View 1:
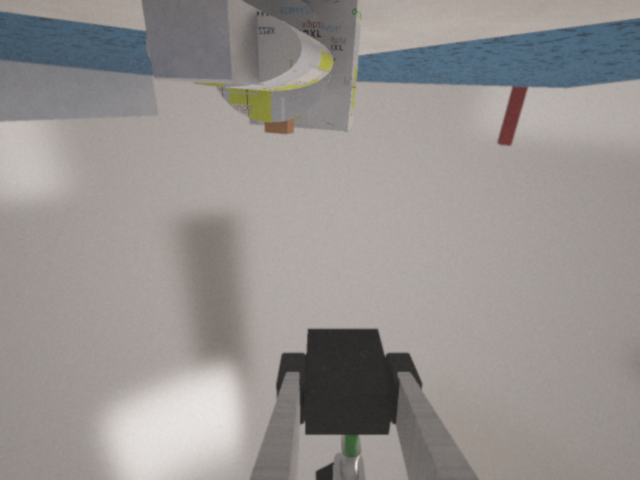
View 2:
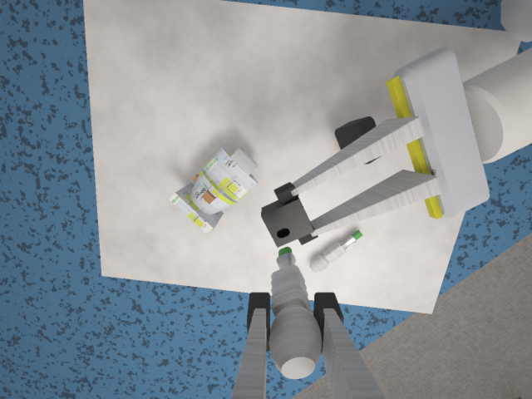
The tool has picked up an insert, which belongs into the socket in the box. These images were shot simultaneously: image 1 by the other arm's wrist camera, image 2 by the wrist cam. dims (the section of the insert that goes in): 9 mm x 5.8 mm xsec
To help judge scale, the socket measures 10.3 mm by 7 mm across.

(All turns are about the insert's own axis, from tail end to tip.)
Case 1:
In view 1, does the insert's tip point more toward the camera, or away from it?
Toward
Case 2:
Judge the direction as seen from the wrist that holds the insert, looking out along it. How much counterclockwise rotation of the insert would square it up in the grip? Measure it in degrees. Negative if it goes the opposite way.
-26
